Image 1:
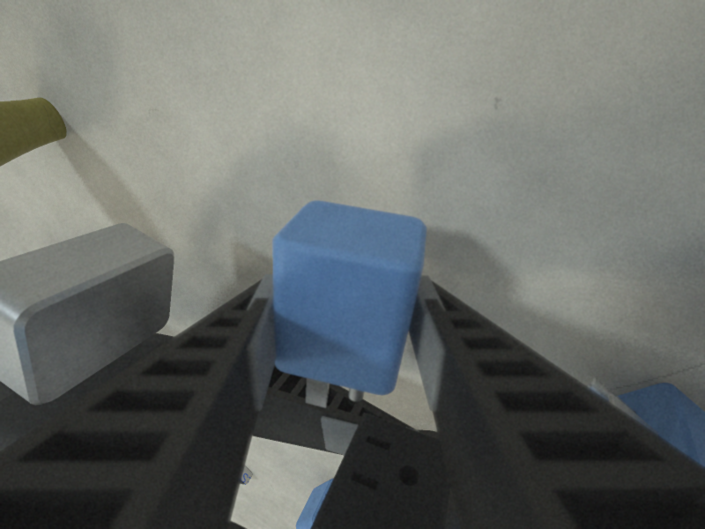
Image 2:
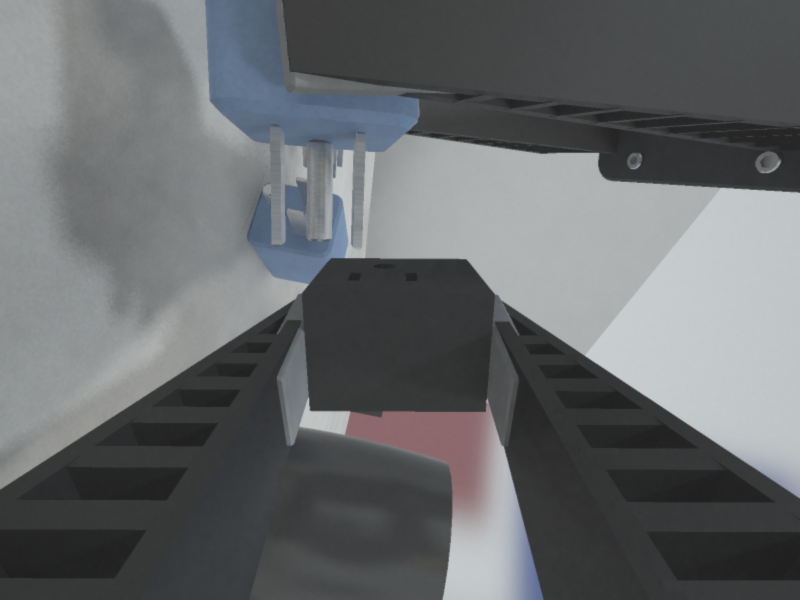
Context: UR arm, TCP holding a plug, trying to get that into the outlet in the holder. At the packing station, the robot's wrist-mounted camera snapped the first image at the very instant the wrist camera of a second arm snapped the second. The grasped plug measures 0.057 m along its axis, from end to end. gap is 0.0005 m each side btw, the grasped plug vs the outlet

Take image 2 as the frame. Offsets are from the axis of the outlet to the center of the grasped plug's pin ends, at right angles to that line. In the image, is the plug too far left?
Yes
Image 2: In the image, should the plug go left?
No
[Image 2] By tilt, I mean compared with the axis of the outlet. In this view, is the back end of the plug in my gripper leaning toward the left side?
No
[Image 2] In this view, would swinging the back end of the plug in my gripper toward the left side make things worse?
No
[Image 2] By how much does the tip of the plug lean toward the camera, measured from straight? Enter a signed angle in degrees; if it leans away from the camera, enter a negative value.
4.0°
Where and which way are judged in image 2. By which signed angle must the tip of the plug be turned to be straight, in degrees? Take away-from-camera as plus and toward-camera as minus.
+4.0°
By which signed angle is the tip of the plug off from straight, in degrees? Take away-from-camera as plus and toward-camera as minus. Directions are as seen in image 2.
-4.0°
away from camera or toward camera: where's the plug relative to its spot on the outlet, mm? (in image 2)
toward camera, 20 mm
